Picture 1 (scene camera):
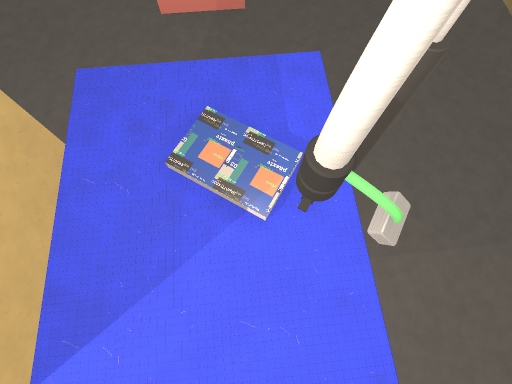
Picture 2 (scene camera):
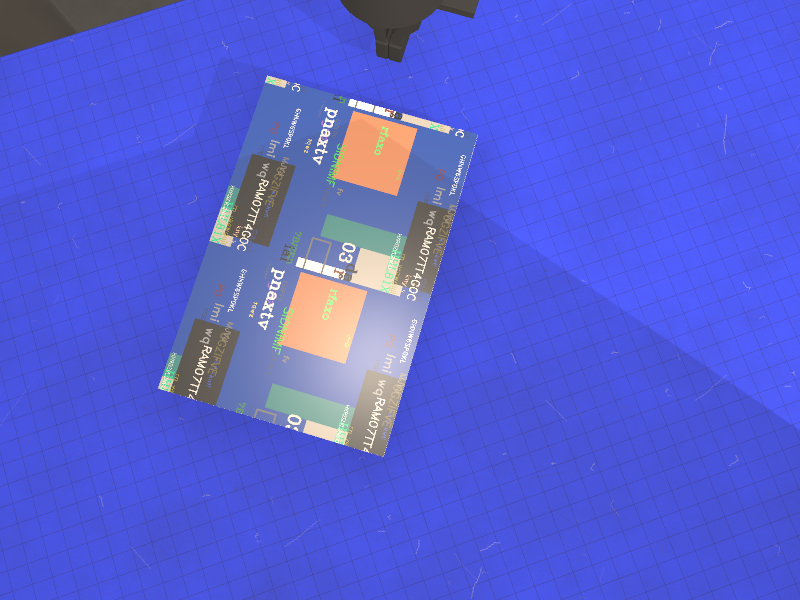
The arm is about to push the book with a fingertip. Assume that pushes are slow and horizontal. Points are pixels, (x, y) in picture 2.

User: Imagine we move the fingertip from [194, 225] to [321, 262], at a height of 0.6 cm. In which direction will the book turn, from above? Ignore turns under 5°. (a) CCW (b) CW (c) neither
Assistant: c
